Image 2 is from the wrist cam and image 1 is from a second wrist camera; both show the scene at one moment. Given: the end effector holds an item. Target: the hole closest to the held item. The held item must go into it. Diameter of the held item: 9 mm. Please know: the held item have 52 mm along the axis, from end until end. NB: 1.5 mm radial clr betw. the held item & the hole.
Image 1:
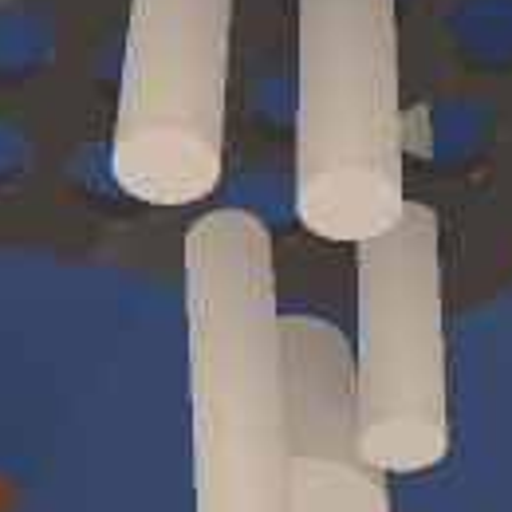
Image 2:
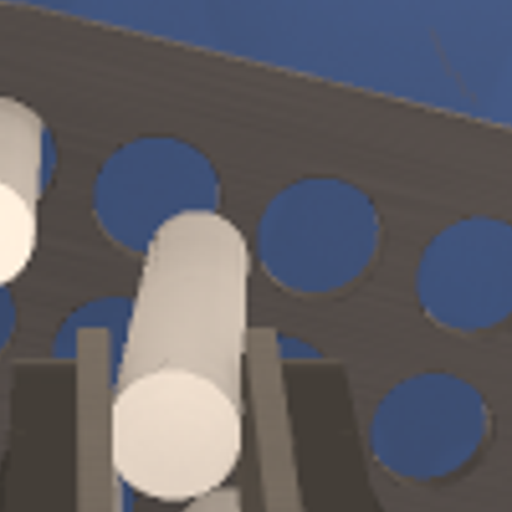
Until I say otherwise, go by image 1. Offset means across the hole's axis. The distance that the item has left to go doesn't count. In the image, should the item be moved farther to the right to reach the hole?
Yes
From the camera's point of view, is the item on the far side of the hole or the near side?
The near side
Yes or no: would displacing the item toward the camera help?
No
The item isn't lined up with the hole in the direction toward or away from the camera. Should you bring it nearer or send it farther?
Farther
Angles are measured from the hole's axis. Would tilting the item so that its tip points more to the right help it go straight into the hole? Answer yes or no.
yes
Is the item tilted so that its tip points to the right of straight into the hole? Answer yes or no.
no
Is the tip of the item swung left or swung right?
It's swung left.
